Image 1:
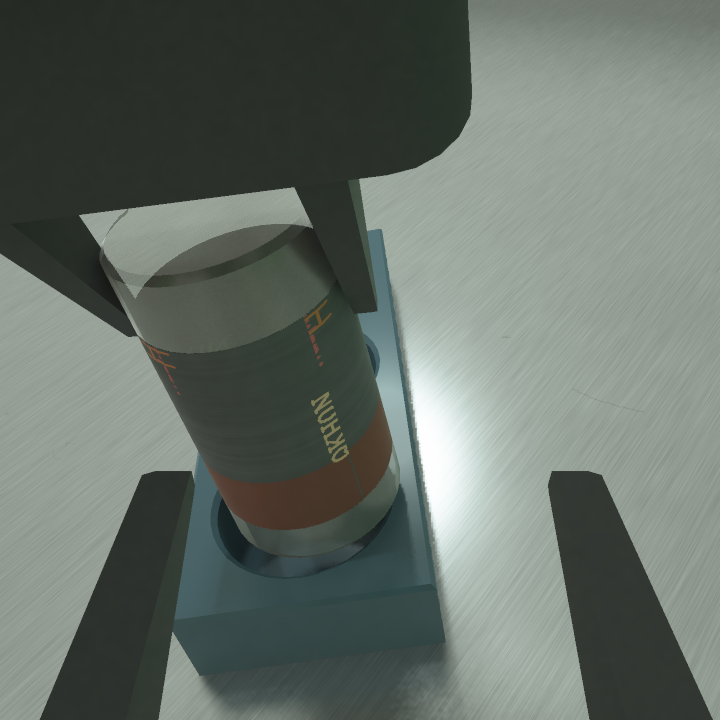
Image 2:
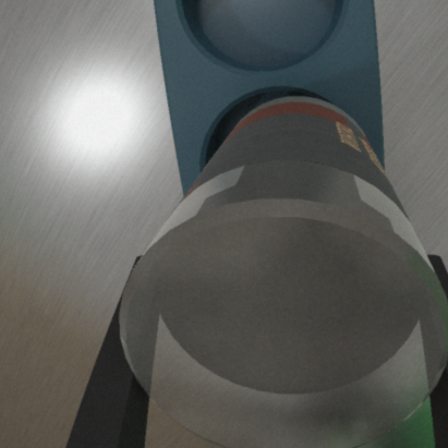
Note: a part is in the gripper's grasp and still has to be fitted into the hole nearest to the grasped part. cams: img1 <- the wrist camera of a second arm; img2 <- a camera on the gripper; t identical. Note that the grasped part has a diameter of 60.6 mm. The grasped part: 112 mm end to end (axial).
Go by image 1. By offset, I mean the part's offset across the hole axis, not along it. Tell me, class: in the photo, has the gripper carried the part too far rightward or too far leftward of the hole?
It has carried it too far rightward.
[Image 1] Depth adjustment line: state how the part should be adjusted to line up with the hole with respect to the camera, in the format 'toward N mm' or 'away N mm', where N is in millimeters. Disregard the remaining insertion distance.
away 2.0 mm
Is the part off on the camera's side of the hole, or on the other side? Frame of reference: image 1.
the camera's side
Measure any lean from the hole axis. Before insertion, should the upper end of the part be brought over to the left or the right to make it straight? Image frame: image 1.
right
